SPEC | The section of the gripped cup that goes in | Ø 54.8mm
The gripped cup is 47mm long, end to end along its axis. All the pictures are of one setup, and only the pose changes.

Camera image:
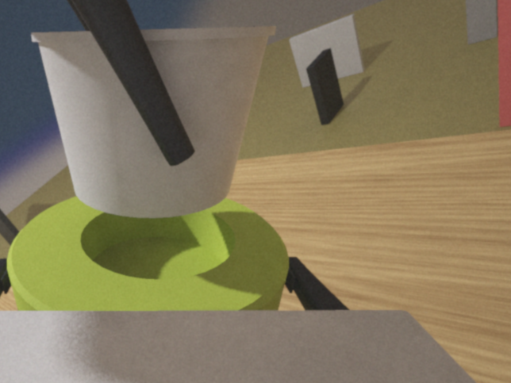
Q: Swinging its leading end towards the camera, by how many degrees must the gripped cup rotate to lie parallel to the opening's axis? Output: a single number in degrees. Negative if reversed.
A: 0
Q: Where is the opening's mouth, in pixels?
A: [156, 233]
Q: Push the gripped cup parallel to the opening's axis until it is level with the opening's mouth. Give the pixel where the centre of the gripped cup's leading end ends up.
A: [151, 233]

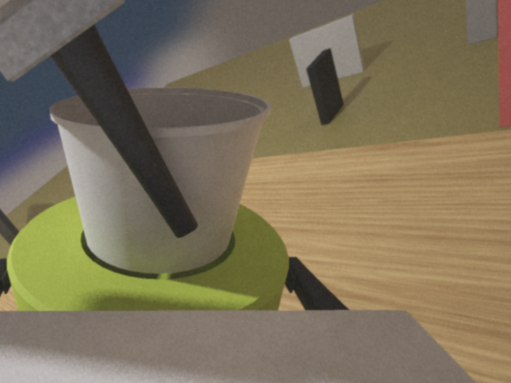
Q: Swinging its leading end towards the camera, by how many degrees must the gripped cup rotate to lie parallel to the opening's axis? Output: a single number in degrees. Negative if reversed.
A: 0
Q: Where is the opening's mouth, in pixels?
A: [156, 233]
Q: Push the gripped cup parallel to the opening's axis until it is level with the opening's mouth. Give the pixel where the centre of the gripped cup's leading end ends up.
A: [156, 233]

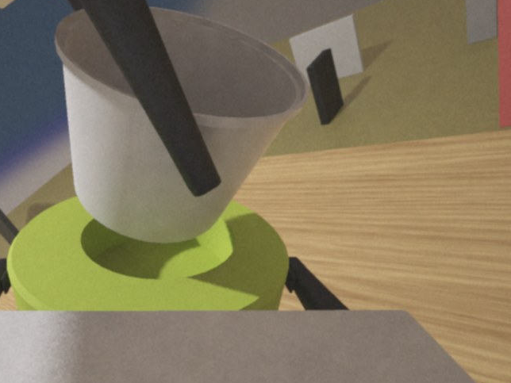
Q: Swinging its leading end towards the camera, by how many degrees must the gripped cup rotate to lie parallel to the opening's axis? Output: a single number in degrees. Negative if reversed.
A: 17
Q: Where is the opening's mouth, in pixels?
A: [156, 233]
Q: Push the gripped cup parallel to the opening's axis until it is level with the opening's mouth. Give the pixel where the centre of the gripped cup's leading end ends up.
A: [149, 230]

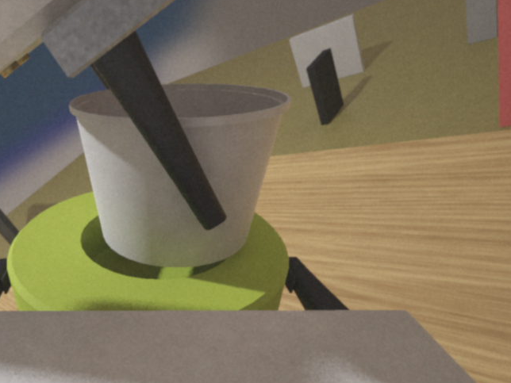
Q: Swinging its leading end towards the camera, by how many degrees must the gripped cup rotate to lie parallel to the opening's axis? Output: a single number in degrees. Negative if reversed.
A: -1
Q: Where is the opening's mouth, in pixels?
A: [156, 233]
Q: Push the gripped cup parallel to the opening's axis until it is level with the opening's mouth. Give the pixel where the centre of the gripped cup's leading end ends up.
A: [173, 232]

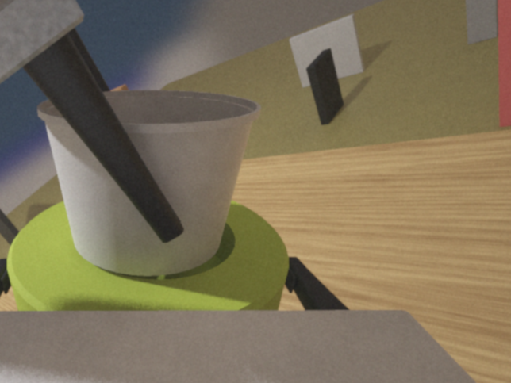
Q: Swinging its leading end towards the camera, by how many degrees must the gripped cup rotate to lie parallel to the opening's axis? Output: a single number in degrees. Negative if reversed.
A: -2
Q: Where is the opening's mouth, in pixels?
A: [156, 233]
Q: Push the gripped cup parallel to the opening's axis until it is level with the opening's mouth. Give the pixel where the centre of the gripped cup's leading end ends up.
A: [146, 237]

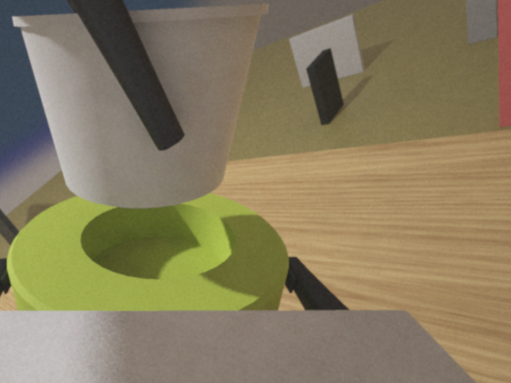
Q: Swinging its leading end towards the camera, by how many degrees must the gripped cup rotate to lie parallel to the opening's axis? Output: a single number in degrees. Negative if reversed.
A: 2
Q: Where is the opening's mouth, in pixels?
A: [156, 233]
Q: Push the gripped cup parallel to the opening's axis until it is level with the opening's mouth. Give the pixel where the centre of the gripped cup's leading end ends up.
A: [144, 234]

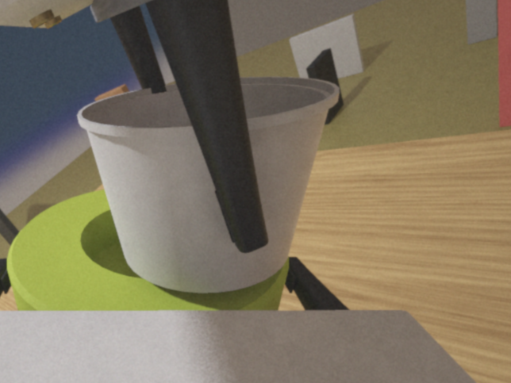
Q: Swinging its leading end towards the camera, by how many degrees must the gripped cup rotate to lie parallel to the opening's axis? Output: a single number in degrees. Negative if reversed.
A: 0
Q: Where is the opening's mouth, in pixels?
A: [156, 233]
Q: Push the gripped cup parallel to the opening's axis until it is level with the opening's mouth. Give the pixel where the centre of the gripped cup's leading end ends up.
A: [202, 254]

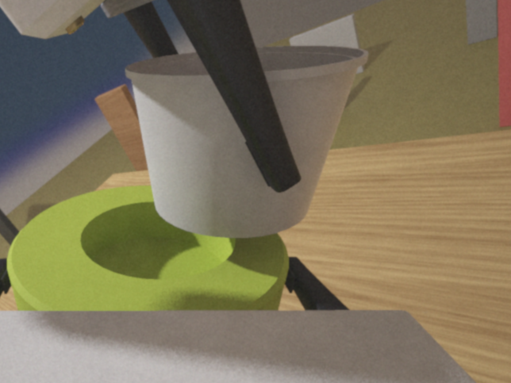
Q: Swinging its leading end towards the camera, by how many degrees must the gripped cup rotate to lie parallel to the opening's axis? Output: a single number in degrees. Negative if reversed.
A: 1
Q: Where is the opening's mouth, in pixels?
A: [156, 233]
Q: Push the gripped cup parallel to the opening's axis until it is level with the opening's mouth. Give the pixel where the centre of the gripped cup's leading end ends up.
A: [224, 230]
